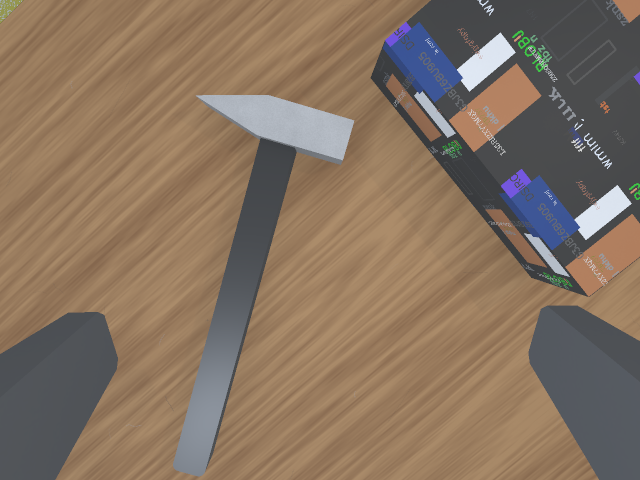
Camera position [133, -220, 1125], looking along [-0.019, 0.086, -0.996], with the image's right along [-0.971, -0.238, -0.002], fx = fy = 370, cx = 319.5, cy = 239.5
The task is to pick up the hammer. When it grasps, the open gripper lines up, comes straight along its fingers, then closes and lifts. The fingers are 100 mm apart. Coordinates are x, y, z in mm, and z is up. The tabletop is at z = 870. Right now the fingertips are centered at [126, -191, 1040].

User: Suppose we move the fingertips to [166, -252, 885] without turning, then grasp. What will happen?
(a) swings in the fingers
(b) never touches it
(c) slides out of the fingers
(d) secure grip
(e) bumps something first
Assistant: d

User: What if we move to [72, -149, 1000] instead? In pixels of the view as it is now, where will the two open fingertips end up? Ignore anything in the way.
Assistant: [299, 446] and [581, 442]
